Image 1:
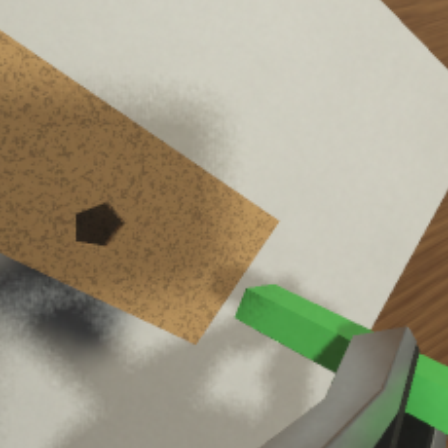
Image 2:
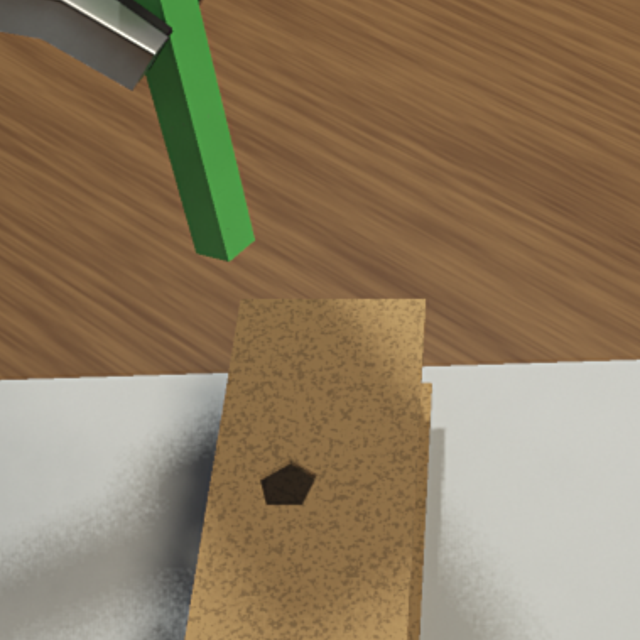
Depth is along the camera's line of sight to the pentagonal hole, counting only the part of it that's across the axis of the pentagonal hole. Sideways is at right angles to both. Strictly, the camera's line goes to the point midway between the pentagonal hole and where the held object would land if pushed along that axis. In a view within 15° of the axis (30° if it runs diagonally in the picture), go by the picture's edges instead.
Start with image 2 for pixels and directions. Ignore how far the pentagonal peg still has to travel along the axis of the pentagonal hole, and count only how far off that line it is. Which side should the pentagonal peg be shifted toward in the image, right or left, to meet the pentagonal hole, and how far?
Right, 1.9 mm

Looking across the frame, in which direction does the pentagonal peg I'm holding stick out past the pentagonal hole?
To the left.

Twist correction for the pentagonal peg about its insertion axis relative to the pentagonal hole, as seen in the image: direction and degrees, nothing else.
counterclockwise 20°

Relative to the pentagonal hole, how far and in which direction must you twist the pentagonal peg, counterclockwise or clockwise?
Twist it 20° counterclockwise.

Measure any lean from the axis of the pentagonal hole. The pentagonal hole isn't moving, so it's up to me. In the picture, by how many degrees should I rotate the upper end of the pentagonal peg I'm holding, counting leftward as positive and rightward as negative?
-2°
